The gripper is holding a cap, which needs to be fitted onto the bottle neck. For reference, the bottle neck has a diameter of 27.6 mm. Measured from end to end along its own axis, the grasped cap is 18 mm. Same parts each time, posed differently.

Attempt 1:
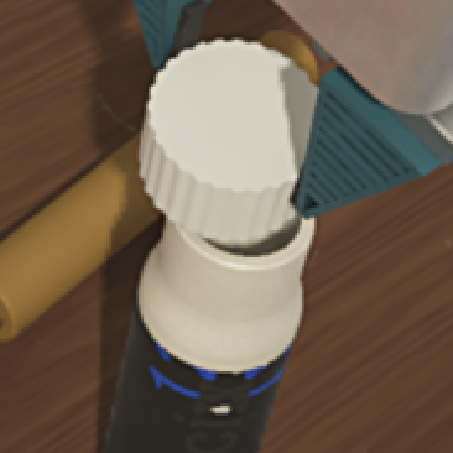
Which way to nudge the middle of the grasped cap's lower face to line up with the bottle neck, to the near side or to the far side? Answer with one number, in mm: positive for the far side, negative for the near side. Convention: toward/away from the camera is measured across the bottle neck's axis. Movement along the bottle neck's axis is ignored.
-3.4
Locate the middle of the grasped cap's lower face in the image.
(224, 164)
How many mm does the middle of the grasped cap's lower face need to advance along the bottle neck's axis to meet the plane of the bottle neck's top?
7.1 mm

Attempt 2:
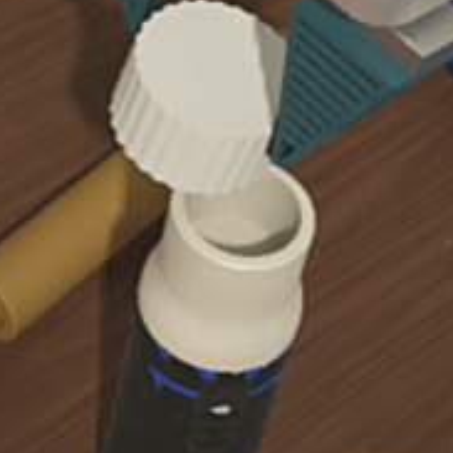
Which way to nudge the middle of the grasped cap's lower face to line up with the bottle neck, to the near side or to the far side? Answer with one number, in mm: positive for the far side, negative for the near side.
-11.7
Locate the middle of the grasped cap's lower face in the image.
(192, 124)
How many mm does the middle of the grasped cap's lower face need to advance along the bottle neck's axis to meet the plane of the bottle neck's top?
6.9 mm

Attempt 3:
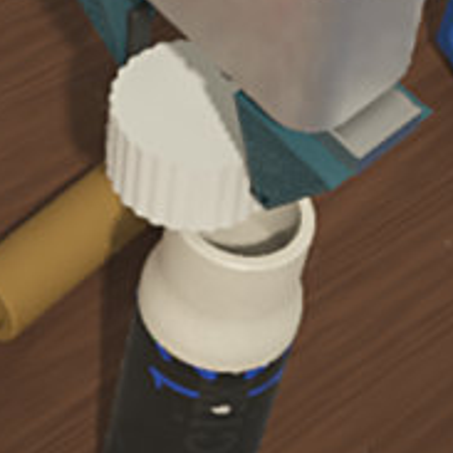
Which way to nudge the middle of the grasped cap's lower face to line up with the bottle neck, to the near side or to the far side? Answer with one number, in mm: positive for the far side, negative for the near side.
-5.5
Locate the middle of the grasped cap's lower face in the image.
(191, 164)
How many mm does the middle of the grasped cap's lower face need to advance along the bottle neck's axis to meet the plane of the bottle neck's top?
2.4 mm
